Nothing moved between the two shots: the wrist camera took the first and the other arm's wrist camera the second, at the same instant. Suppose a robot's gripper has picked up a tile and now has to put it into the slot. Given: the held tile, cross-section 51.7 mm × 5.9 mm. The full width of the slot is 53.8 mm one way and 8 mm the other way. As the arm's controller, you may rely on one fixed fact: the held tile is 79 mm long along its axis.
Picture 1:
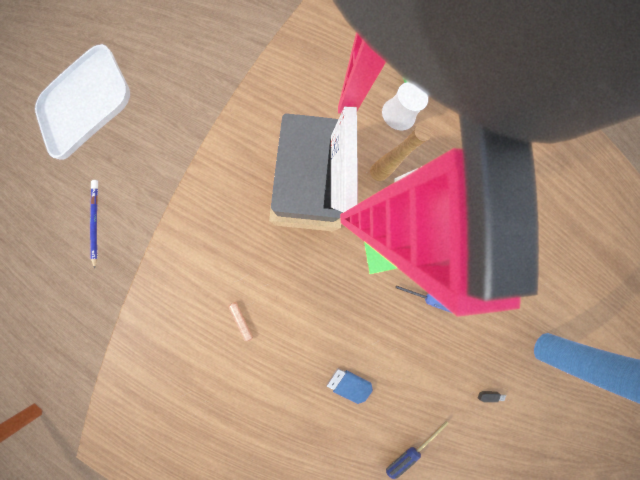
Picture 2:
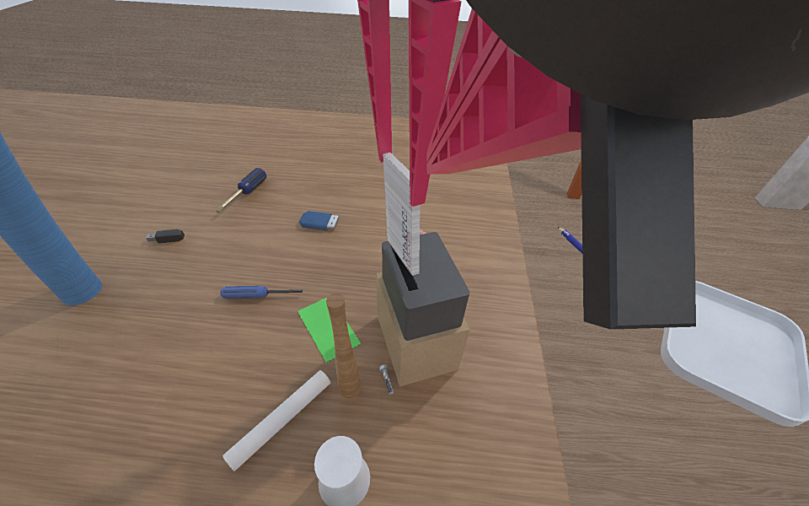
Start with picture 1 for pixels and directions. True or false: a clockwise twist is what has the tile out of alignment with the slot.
False
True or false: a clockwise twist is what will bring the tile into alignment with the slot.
True
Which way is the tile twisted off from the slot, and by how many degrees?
Counterclockwise, 6°
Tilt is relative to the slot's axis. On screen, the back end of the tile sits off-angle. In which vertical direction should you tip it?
Up
